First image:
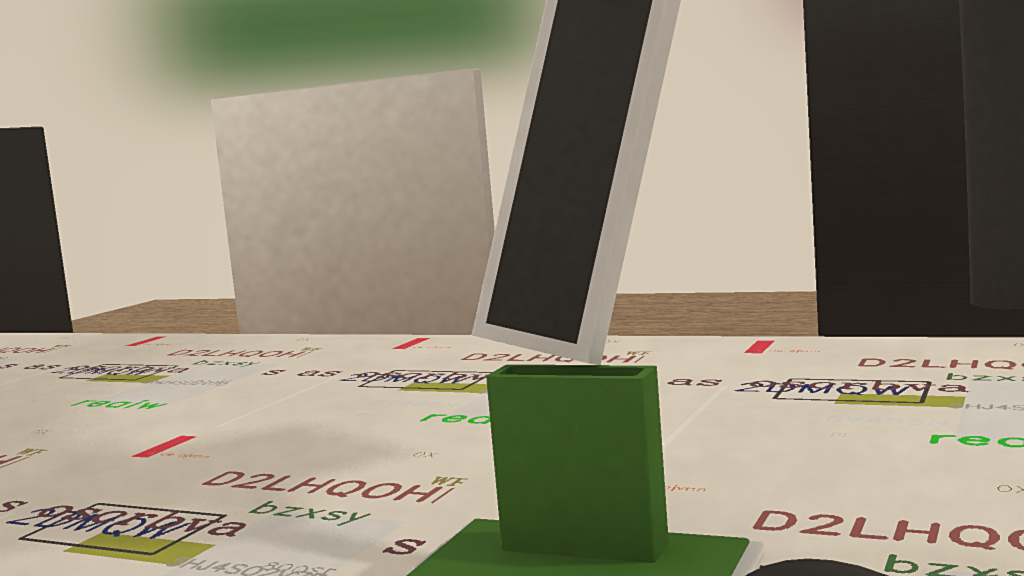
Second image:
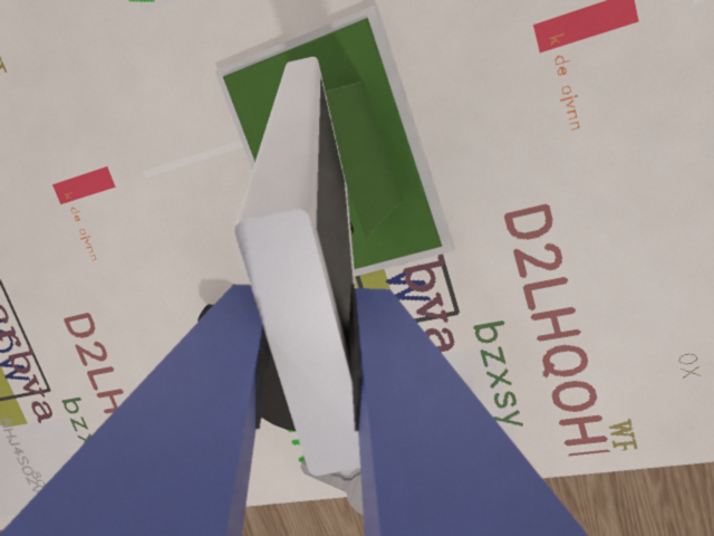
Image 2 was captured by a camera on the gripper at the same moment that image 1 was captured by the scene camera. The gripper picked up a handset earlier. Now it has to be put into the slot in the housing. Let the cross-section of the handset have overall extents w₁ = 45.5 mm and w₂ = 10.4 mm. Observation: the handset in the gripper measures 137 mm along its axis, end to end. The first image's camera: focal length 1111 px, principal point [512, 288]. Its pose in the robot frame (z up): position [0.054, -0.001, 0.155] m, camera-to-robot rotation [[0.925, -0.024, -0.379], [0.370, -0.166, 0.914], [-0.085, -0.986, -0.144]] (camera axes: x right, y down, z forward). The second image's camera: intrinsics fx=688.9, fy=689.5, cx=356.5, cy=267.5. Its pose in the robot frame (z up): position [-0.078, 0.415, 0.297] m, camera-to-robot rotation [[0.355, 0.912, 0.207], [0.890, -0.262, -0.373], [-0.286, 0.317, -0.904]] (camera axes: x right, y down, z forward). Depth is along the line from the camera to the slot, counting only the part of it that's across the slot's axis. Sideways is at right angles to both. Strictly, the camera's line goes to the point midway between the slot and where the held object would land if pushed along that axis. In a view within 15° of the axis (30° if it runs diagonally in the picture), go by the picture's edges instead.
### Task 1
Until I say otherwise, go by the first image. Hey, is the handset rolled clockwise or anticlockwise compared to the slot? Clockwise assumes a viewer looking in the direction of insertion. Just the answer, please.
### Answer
clockwise
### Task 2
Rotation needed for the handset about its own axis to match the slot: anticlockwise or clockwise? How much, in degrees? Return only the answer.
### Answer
9° anticlockwise
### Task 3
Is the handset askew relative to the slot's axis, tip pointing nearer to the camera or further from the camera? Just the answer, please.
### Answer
nearer
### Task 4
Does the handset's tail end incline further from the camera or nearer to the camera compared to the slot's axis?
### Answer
further
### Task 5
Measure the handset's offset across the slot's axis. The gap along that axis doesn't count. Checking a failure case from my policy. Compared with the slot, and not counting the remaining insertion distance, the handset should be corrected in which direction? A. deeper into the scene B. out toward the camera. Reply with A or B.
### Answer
B
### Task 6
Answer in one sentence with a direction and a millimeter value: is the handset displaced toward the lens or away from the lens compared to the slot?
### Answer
It is displaced 12 mm away from the lens.
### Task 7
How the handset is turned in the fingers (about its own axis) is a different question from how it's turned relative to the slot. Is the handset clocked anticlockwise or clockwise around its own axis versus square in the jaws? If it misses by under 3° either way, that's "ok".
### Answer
anticlockwise
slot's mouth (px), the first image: [570, 371]
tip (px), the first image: [534, 349]
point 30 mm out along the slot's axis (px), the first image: [563, 277]
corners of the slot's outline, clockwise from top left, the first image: [497, 374], [510, 366], [645, 367], [635, 376]
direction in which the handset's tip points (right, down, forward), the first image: [-0.22, 0.98, -0.02]
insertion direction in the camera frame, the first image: [0.09, 0.99, 0.14]
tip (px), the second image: [317, 129]
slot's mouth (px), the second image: [318, 175]
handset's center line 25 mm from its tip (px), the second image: [316, 149]
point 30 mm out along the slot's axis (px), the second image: [285, 194]
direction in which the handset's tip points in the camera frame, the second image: [-0.04, -0.43, 0.90]
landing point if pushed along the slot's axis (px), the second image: [322, 127]
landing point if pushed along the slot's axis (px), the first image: [535, 365]
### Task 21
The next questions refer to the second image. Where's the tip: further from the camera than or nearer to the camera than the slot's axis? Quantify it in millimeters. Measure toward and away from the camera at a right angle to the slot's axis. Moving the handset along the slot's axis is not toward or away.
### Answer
9 mm nearer
